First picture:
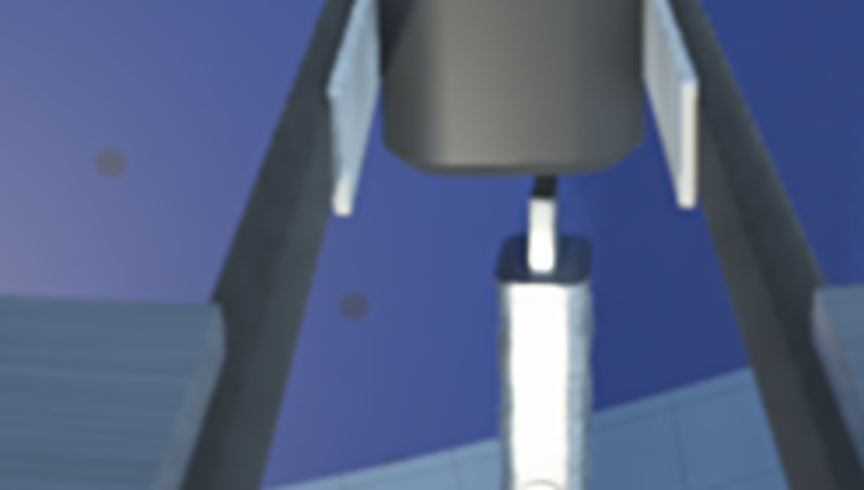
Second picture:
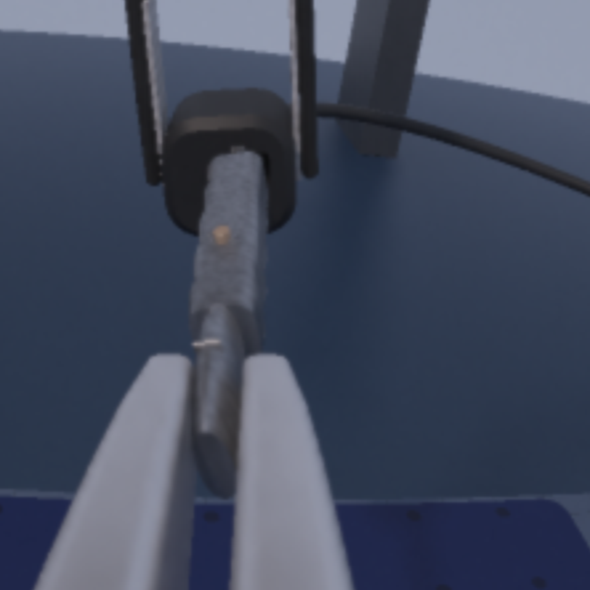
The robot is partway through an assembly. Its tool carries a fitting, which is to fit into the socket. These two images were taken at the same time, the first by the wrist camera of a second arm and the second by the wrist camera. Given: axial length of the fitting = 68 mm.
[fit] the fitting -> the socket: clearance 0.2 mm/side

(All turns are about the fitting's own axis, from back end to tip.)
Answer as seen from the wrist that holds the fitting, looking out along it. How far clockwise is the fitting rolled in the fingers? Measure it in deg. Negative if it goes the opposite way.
-10

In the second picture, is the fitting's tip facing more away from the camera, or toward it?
away
